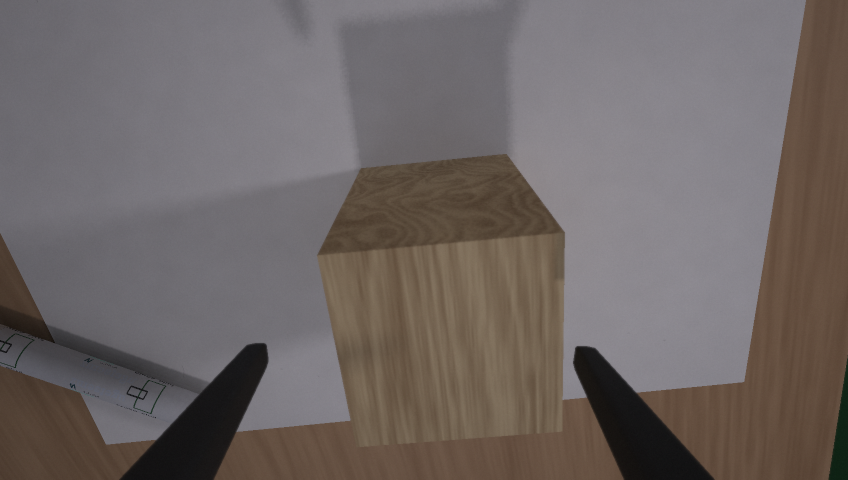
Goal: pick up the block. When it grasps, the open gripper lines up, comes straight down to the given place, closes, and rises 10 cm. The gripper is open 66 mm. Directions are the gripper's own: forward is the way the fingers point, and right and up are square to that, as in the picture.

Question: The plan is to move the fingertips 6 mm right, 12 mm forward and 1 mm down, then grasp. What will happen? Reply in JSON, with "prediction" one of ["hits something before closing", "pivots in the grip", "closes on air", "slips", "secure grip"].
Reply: {"prediction": "closes on air"}

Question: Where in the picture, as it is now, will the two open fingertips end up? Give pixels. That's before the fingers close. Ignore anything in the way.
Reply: (310, 327) and (585, 330)

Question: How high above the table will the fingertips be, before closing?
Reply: 92 mm

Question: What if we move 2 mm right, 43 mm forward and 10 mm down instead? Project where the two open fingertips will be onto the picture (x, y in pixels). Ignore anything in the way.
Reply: (319, 297) and (534, 299)

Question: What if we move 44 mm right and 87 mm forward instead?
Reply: (450, 217) and (622, 219)

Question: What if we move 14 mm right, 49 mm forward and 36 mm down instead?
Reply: (366, 354) and (560, 356)
